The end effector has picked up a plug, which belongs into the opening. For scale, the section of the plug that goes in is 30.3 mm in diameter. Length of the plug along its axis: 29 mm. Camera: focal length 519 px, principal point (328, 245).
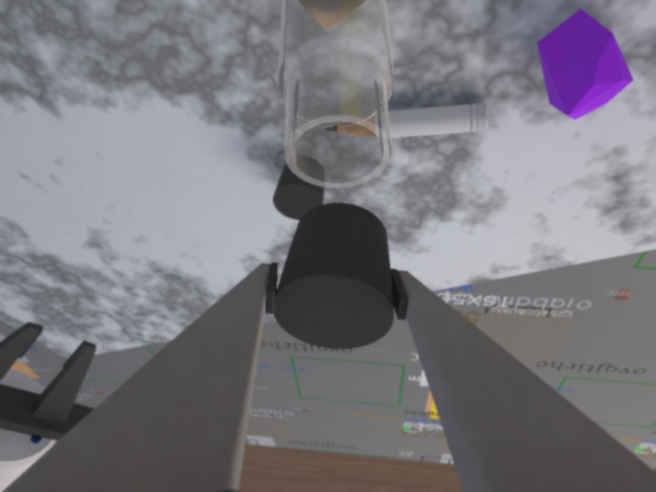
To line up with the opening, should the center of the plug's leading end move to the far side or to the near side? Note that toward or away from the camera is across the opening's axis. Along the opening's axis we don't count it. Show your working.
Leading end at (341, 237), opening at (338, 154)
Gap along the axis ≈ 34.1 mm
Pushed straight in, it lands at (338, 151)
Its miss has a component of 3.0 px to the near side
Scale that way ≈ 2.0 px/mm
Offset = 3.0 / 2.0 = 1.5 mm
Answer: far side

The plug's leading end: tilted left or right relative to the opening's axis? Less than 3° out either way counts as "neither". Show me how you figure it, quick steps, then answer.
Leading end at (341, 237)
20 mm back along its center line: (335, 288)
If it were straight, that would be at (343, 296)
The difference has a component of 7.1 px left
At about 3.58 px/mm, that's 7.1 / 3.58 = 2.0 mm
Its back end leans asin(2.0 / 20) = 6° that way, so its leading end points right
Answer: right

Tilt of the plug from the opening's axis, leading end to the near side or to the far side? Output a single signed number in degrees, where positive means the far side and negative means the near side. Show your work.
If it were straight, the plug would be seen about 58° from end-on
It's seen about 45° from end-on
Its back end leans 58 - 45 = 13° to the near side, so its leading end points to the far side
Answer: 13
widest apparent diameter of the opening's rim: 91 px
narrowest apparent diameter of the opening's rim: 61 px
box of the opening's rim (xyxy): [292, 121, 383, 183]
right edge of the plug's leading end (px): (387, 238)
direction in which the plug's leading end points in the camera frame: [0.10, -0.72, 0.69]
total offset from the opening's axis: 1.5 mm
